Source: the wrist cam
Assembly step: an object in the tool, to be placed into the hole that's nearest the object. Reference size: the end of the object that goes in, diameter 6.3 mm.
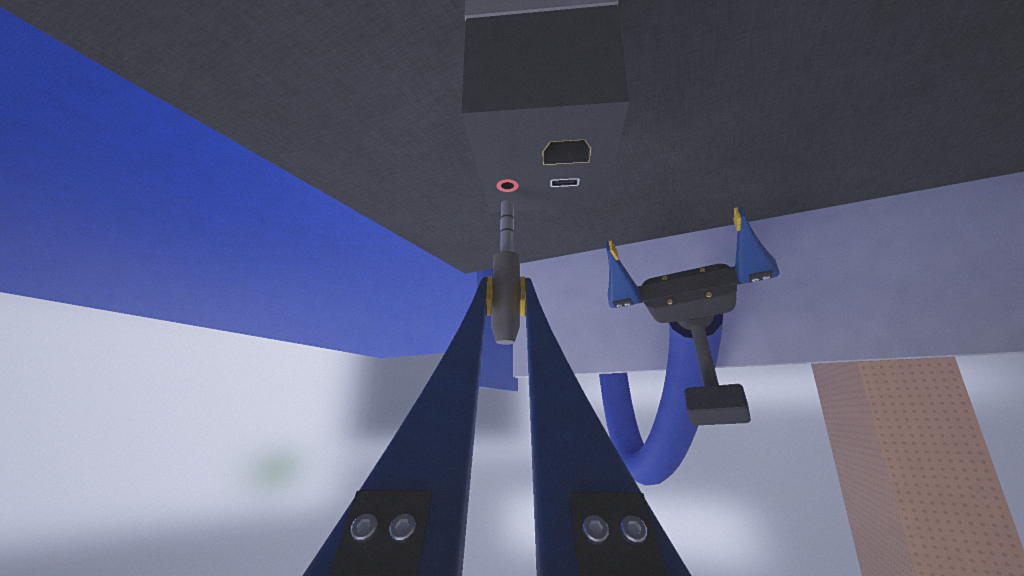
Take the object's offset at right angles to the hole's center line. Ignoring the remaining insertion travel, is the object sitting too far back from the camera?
Yes.
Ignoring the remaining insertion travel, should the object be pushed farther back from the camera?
No.
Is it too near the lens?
No
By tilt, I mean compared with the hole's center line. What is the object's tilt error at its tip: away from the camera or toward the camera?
The tip is off by 3° away from the camera.
